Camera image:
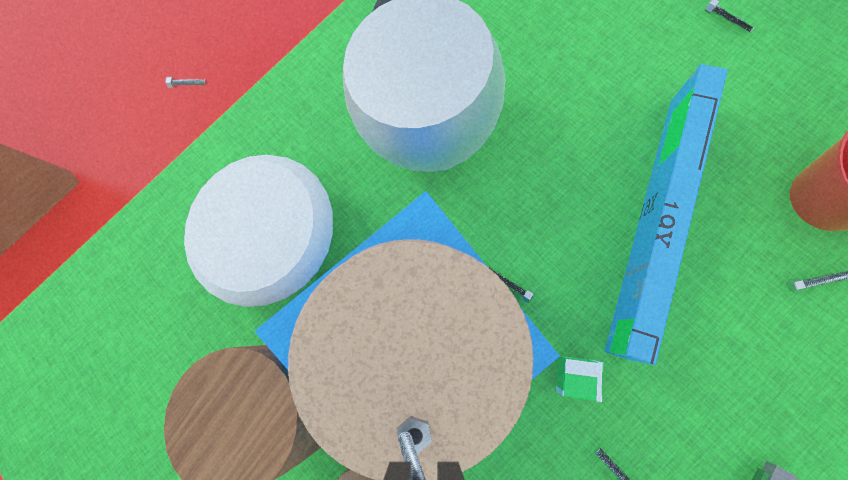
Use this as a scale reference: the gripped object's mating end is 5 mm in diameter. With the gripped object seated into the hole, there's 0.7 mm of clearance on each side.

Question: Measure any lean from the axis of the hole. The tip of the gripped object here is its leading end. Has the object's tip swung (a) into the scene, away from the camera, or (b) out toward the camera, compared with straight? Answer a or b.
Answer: b
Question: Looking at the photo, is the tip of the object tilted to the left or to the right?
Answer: To the left.
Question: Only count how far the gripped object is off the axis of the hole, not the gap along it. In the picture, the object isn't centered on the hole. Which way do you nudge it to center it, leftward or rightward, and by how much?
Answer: Rightward, 3.5 mm
